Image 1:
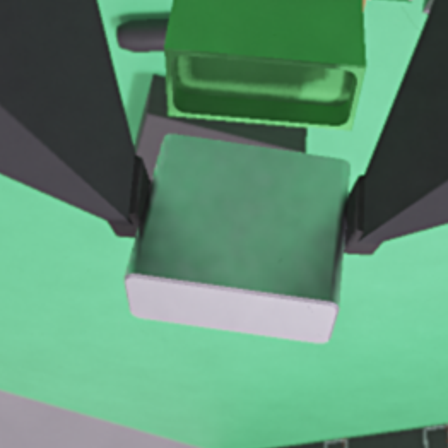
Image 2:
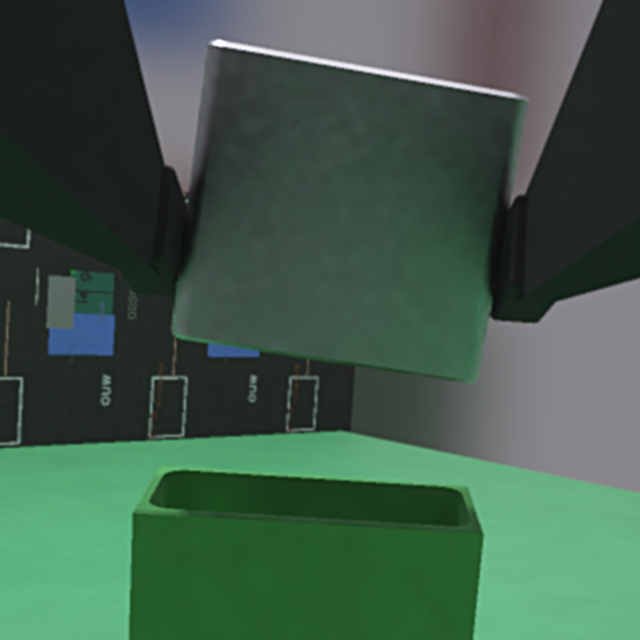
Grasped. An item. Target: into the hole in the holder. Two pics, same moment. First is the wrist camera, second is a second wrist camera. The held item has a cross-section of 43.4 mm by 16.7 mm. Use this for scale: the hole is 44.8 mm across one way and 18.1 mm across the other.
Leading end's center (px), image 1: (256, 169)
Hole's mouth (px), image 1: (263, 92)
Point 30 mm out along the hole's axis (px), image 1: (257, 185)
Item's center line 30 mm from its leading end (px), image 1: (237, 273)
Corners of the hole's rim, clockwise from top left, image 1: (170, 54), (359, 71), (347, 127), (173, 112)
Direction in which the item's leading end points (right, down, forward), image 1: [0.11, -0.83, 0.54]
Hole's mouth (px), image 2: (312, 496)
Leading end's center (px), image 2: (326, 351)
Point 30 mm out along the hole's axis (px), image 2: (326, 290)
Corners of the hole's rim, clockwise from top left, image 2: (166, 468), (460, 487), (473, 527), (144, 507)
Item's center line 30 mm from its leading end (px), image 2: (359, 142)
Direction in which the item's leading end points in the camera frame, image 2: [-0.17, 0.97, 0.20]
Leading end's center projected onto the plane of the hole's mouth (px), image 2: (317, 485)
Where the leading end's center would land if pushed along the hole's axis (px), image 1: (260, 109)
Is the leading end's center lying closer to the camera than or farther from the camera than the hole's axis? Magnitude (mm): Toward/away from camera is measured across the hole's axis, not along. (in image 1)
Farther, 5 mm
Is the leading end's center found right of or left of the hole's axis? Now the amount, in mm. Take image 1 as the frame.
Left, 1 mm
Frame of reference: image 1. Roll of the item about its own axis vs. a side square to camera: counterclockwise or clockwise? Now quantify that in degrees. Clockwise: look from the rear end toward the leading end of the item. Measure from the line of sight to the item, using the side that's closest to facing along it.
Counterclockwise, 4 degrees
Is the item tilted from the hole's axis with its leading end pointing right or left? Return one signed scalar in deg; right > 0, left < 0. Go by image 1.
+5
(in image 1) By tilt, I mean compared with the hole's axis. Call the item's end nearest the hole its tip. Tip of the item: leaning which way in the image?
Right
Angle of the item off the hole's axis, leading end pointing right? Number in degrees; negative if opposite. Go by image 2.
-5
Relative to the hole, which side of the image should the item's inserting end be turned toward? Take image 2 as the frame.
Right
